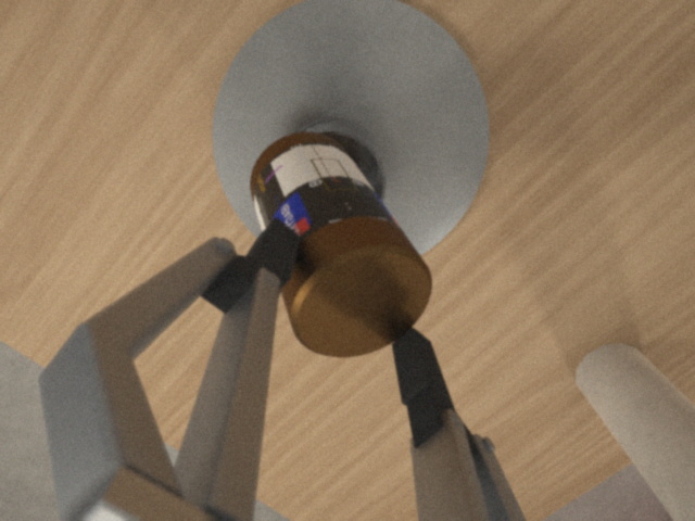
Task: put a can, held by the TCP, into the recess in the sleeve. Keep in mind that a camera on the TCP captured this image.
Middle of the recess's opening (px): [332, 186]
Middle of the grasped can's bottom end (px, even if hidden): [302, 180]
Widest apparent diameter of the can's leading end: 97 px
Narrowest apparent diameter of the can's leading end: 84 px
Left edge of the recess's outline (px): [281, 186]
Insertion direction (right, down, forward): [-0.01, -0.40, 0.92]
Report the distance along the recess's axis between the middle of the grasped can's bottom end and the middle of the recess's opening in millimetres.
Can't tell exactly from nearly end-on: probably 0 to 24 mm. A look from the side would help.
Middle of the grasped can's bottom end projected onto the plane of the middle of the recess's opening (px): [304, 173]
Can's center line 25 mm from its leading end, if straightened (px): [298, 192]
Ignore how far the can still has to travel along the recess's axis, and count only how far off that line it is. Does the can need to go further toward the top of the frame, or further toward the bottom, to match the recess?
Further toward the bottom
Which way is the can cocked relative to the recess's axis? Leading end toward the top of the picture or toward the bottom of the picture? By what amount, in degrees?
15.0 deg up
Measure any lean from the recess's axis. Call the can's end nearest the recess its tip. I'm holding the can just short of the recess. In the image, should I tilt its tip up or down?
Down
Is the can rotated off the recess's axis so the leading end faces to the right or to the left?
Left
